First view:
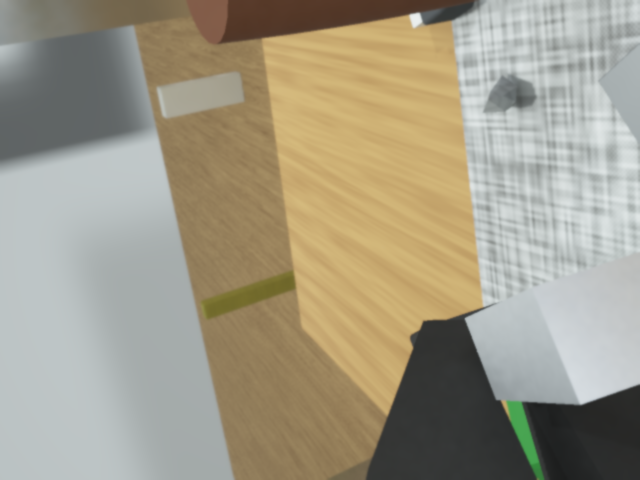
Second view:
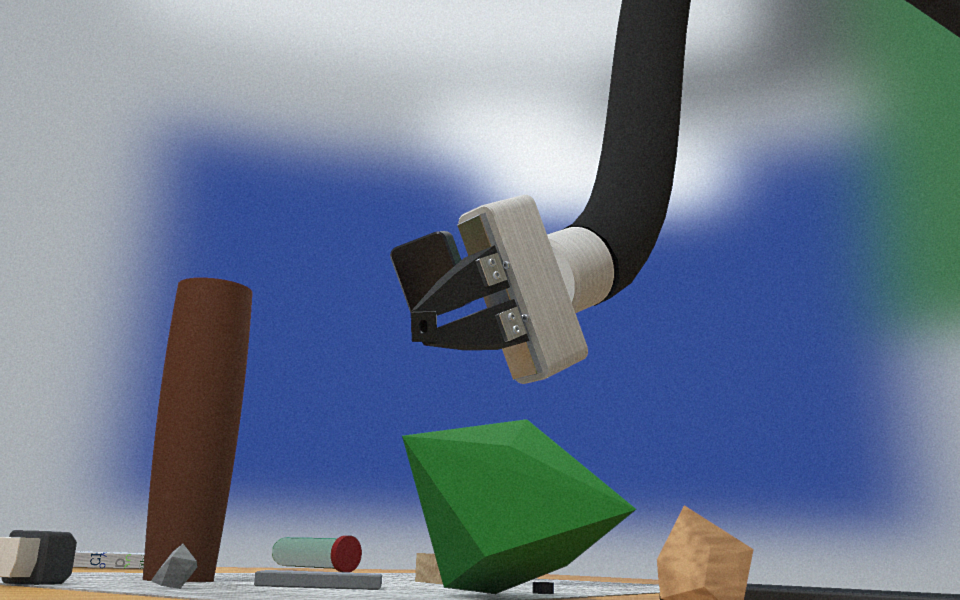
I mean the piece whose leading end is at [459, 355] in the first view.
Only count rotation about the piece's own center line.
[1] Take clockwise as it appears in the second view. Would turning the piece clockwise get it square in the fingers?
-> no
